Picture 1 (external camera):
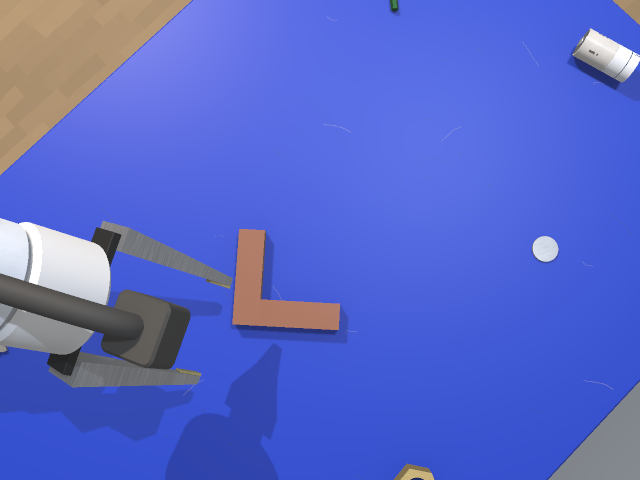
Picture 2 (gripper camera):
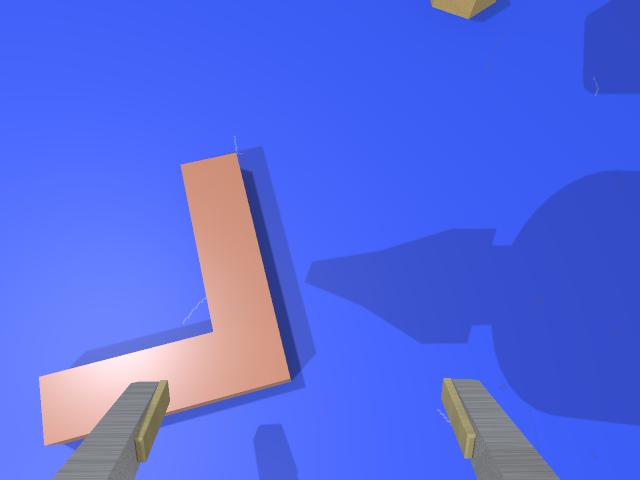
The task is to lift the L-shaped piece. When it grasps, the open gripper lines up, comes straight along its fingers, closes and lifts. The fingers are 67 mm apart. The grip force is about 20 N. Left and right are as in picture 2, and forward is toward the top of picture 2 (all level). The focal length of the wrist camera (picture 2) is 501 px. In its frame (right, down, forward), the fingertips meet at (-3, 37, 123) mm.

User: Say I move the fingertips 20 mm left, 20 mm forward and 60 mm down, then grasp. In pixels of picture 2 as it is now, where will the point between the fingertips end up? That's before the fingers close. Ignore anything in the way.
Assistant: (252, 342)

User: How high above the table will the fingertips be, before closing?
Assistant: 1 mm

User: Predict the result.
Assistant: A finger hits the L-shaped piece on the way in.

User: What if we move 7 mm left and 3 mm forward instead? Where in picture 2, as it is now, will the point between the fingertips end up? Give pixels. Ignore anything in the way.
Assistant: (276, 376)

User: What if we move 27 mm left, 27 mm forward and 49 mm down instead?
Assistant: (230, 317)

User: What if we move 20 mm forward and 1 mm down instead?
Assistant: (307, 308)
